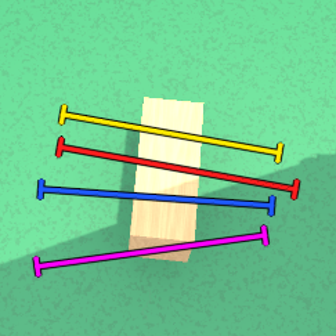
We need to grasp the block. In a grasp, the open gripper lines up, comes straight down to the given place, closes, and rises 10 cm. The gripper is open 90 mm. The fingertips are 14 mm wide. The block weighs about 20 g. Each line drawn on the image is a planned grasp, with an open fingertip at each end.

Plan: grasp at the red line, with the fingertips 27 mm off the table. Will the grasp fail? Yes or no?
Yes
